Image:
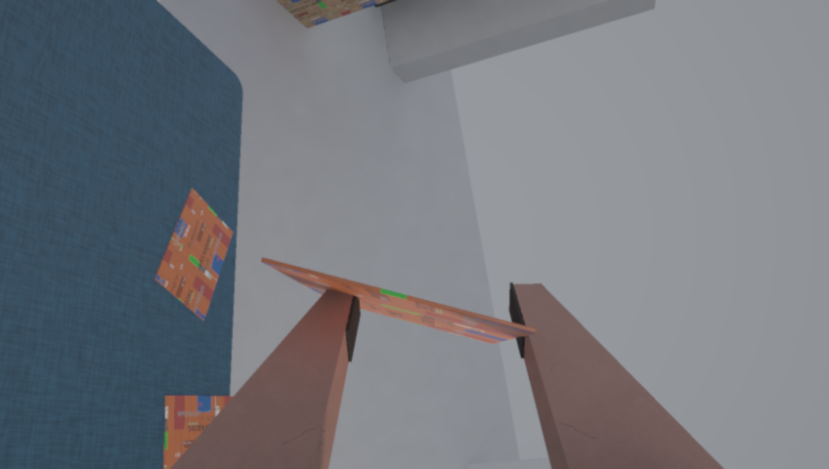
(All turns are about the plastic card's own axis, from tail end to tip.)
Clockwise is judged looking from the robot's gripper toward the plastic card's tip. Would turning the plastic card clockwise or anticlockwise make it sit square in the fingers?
anticlockwise
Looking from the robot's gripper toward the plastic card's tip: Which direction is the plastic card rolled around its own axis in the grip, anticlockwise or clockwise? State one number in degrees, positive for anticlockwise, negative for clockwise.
-16
